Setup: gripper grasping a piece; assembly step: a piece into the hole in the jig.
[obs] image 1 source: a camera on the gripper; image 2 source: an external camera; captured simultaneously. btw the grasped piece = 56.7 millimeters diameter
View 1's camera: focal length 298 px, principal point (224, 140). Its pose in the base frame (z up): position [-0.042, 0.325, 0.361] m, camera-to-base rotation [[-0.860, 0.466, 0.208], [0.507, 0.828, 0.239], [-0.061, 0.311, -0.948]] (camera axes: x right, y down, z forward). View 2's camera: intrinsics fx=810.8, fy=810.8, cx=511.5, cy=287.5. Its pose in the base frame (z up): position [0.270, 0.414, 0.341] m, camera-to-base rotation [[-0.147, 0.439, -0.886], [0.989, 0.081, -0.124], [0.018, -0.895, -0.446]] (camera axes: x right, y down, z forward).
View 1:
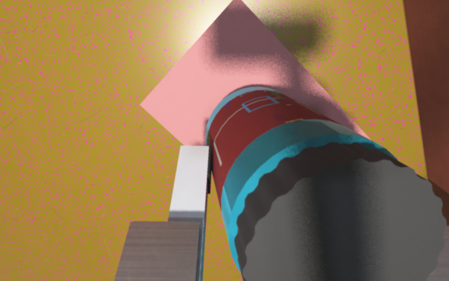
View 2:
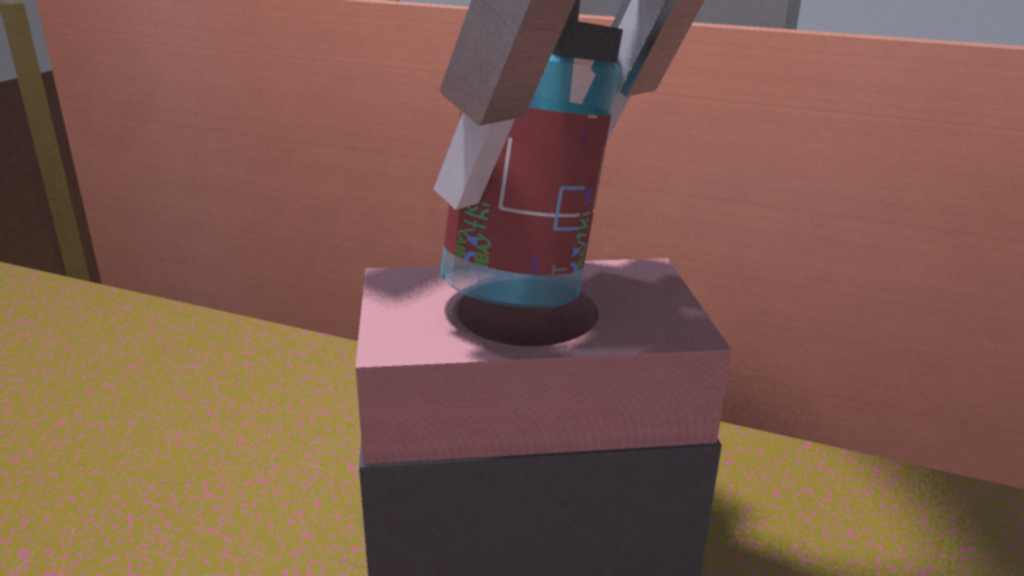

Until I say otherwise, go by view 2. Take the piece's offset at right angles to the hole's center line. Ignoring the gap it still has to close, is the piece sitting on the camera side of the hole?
Yes
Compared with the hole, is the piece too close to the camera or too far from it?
Too close
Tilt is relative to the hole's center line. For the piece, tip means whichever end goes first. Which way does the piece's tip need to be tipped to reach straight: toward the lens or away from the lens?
Away from the lens, by 9°.
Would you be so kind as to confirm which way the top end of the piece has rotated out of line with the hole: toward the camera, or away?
Away
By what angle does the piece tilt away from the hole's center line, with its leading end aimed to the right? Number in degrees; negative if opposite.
-7
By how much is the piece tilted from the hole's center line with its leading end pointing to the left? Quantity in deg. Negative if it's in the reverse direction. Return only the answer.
7
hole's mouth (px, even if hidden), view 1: (261, 138)
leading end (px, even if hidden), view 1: (253, 135)
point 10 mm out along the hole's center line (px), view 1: (262, 143)
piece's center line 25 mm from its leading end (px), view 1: (265, 150)
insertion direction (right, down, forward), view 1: [0.06, -0.31, 0.95]
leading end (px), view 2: (509, 285)
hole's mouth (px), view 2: (527, 310)
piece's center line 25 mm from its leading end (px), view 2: (518, 225)
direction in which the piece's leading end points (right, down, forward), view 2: [-0.15, 0.94, 0.30]
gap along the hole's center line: 11.9 mm
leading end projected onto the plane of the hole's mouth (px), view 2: (509, 311)
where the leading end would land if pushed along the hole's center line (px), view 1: (252, 129)
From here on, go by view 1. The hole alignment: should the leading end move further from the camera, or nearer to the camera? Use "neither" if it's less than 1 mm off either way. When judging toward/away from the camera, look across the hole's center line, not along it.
further
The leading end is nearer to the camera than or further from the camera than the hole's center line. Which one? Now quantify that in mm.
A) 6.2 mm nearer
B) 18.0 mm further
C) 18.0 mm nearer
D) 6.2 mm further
A
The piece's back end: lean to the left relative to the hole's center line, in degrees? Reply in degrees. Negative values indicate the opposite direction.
-11
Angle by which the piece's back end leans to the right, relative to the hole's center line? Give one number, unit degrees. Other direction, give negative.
11
